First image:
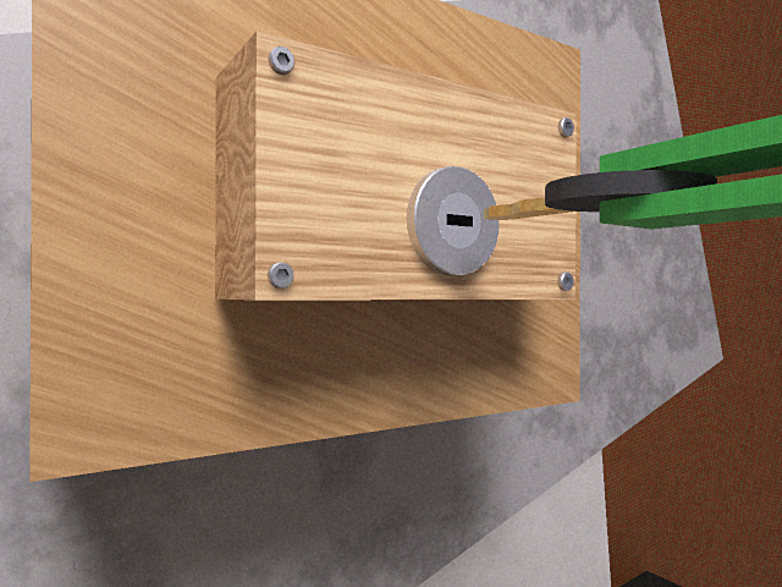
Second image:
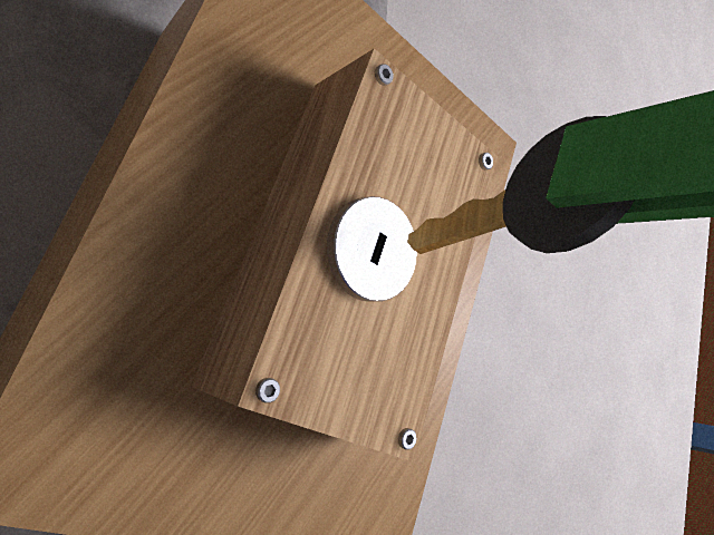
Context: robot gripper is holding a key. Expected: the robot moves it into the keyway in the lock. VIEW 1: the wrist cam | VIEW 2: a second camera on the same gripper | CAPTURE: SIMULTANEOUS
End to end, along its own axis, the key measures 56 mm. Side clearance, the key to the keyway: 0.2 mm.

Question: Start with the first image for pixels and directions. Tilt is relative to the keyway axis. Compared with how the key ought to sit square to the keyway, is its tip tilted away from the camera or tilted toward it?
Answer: Away from the camera
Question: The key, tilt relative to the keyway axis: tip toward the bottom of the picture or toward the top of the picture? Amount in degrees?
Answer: 0.7 deg up
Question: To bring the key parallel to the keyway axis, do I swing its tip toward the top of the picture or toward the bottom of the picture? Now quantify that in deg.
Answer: 0.7 deg down
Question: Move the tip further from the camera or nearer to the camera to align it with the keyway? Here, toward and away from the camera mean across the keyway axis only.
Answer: Further
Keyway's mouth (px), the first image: [459, 220]
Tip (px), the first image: [488, 214]
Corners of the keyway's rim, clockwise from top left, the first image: [446, 213], [472, 216], [472, 227], [446, 224]
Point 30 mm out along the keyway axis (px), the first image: [547, 205]
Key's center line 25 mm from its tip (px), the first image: [557, 204]
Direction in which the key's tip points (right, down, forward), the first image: [-0.40, -0.04, 0.92]
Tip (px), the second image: [411, 240]
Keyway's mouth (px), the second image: [378, 248]
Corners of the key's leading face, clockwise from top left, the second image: [408, 233], [415, 237], [413, 246], [406, 242]
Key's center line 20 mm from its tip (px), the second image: [472, 218]
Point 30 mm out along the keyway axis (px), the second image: [462, 238]
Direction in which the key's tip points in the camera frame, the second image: [-0.60, 0.20, 0.78]
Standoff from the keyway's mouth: 12.5 mm
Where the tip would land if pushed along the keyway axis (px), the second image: [380, 244]
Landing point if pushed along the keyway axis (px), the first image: [455, 220]
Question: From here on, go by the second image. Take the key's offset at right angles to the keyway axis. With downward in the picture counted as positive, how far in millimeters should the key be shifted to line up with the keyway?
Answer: +1.2 mm
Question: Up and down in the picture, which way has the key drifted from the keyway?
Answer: Up
